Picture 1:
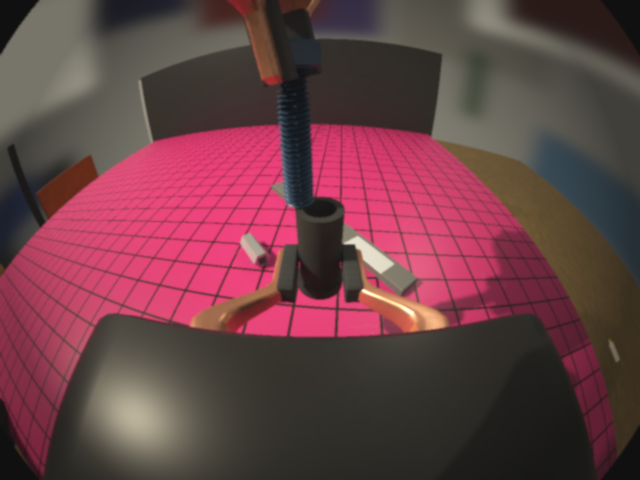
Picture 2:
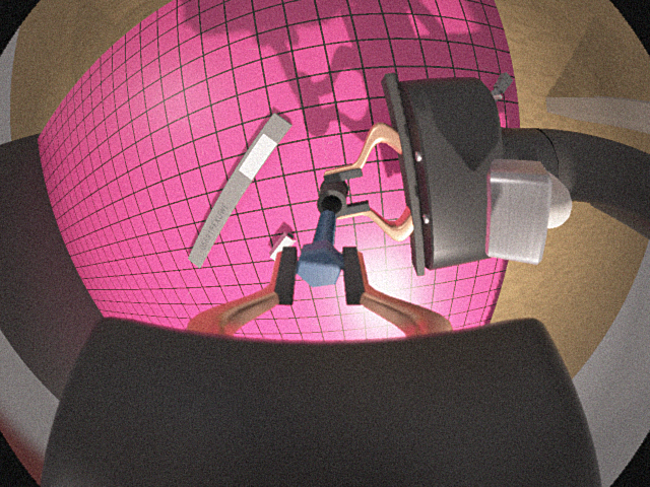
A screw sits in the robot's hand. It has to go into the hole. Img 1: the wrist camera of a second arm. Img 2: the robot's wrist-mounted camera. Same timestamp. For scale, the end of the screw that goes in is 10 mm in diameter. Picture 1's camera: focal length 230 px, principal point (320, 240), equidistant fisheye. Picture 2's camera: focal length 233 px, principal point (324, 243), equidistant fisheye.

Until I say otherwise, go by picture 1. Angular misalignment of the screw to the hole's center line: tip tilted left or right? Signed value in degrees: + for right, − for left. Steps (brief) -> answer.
Tip at (299, 201)
50 mm back along its center line: (292, 44)
If it were straight, that would be at (293, 44)
The difference has a component of 1.9 px left
At about 3.76 px/mm, that's 1.9 / 3.76 = 0.5 mm
Its tail end leans asin(0.5 / 50) = 1° that way, so its tip points right
=> 1
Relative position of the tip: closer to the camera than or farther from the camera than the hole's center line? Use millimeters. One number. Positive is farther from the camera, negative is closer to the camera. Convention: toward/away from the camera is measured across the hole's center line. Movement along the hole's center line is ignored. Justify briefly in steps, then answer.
Picture 1: tip at (299, 201), hole at (320, 208)
Picture 2: tip at (327, 218), hole at (331, 204)
Let g be the gap along the axis, d the offset away from picture 1's camera, and s the offset to the right in picture 1
s ≈ -6.7 mm
In picture 1 it looks 2.4 mm out along the axis: 0.85 g + 0.52 d + 0.03 s = 2.4
In picture 2 it looks -1.0 mm across the axis (right is positive): -0.91 d - 0.42 s = -1.0
Solving: g = 0.5 mm, d = 4.2 mm
=> 4.2
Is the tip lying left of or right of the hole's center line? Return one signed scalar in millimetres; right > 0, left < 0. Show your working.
Tip at (299, 201), hole at (320, 208)
Gap along the axis ≈ 0.5 mm
Pushed straight in, it lands at (299, 202)
Its miss has a component of 20.2 px left
Scale that way ≈ 3.01 px/mm
Offset = 20.2 / 3.01 = 6.7 mm
=> -6.7
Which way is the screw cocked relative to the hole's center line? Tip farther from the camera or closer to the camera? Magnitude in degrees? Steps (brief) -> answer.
Tip at (299, 201)
50 mm back along its center line: (292, 44)
If it were straight, that would be at (293, 44)
The difference has a component of 0.2 px farther from the camera
At about 0.57 px/mm, that's 0.2 / 0.57 = 0.4 mm
Its tail end leans asin(0.4 / 50) = 0° that way
=> 0 degrees
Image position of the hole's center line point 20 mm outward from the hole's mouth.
(320, 149)
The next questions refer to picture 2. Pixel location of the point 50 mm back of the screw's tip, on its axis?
(318, 269)
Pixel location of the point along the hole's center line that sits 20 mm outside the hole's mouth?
(329, 217)
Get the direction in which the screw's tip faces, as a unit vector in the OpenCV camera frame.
[0.08, -0.45, 0.89]
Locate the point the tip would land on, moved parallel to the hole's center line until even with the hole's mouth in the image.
(327, 218)
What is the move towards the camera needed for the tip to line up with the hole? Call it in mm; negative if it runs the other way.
7.9
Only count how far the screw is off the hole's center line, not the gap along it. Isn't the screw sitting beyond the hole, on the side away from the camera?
Yes
